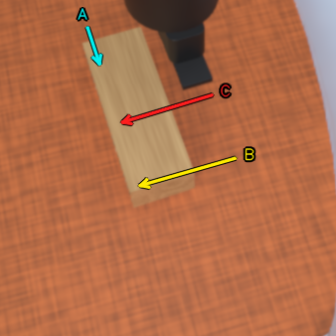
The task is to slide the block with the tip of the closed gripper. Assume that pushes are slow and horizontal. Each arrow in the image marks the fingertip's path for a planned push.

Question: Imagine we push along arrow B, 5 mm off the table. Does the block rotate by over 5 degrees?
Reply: Yes

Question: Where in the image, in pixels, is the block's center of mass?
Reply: (137, 113)

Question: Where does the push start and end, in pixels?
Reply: From (235, 158) to (140, 185)
